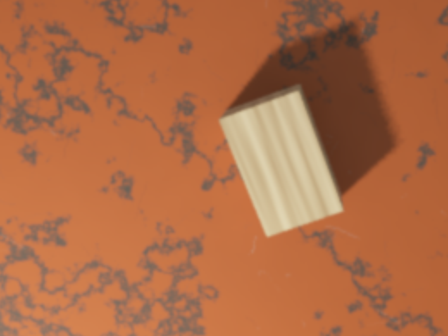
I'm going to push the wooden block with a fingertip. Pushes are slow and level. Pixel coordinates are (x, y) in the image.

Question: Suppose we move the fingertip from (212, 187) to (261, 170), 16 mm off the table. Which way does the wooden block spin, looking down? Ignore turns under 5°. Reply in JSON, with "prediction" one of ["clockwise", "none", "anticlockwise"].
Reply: {"prediction": "none"}
